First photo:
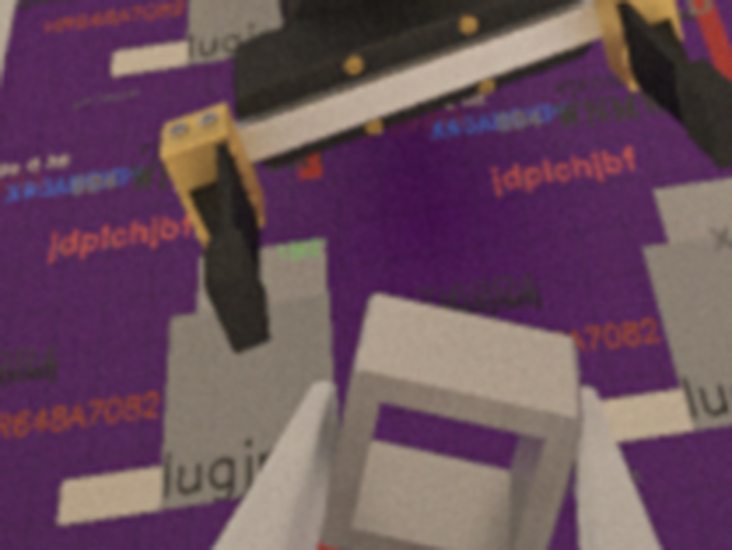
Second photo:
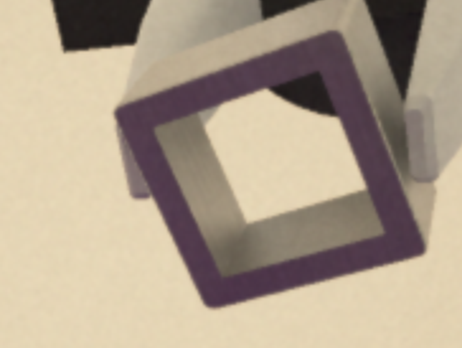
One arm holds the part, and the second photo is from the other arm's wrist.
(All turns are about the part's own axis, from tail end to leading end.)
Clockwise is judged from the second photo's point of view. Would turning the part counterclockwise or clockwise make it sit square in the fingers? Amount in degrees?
clockwise, 14.0°
